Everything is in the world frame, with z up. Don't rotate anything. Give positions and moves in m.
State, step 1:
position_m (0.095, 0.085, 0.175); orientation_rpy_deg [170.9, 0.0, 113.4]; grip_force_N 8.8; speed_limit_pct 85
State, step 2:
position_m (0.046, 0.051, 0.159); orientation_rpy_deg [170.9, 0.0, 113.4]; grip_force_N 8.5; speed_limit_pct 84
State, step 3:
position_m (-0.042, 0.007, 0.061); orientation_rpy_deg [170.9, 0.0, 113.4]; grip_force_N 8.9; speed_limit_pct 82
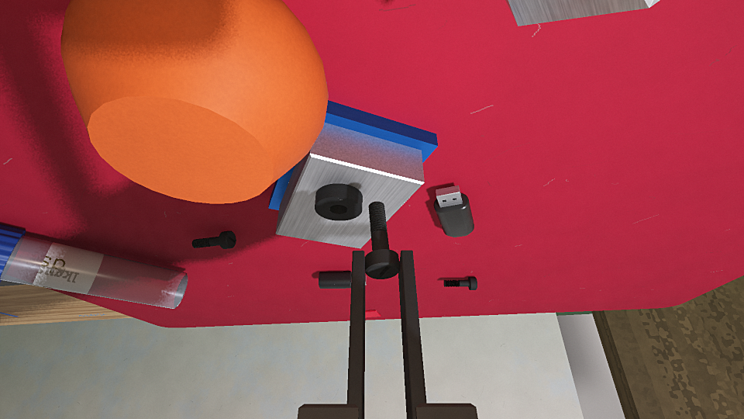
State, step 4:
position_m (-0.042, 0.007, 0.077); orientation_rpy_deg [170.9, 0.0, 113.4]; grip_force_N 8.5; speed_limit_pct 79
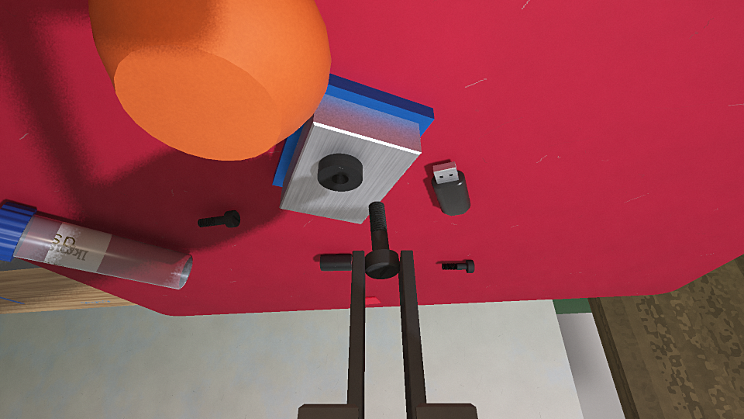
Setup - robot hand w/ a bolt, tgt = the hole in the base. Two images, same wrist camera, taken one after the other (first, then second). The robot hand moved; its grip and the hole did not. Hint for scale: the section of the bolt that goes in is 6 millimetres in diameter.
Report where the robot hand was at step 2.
(0.046, 0.051, 0.159)
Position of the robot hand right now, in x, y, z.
(-0.042, 0.007, 0.077)
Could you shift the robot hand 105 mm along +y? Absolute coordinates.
(-0.042, 0.112, 0.077)
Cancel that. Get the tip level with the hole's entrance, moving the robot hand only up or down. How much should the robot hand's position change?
(0.000, 0.000, -0.023)
